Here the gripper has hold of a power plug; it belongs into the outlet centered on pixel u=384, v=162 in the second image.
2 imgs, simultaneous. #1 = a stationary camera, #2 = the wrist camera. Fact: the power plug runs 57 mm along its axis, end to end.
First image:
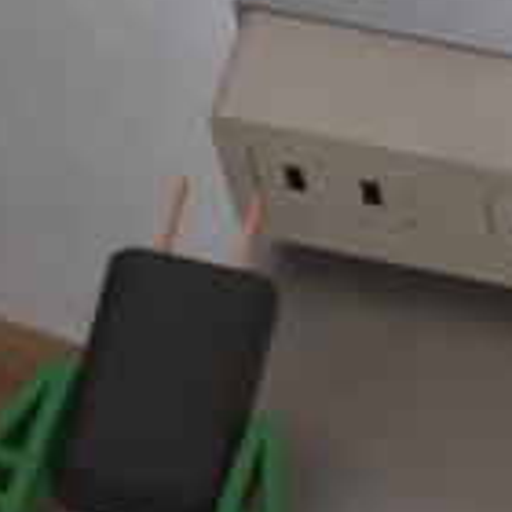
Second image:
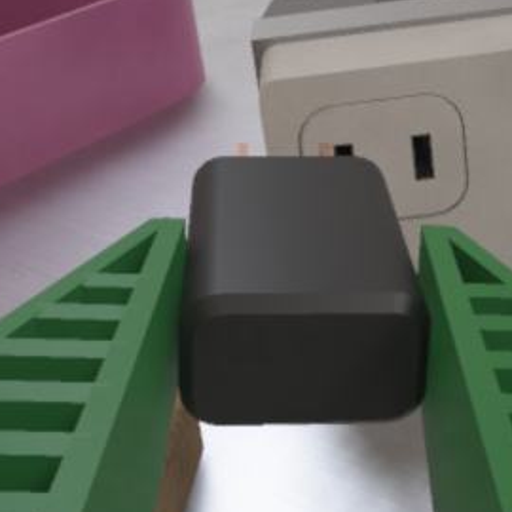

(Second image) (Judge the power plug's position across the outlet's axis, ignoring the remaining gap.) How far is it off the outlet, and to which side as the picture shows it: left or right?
16.0 mm to the left
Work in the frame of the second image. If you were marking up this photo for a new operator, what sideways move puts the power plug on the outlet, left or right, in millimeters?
Right, 16.0 mm
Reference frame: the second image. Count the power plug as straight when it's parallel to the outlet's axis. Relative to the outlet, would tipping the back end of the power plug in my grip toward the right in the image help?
No
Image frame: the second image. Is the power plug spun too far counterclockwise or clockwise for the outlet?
Clockwise
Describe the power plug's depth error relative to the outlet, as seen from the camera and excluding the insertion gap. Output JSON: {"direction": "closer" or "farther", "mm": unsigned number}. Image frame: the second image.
{"direction": "closer", "mm": 4.7}
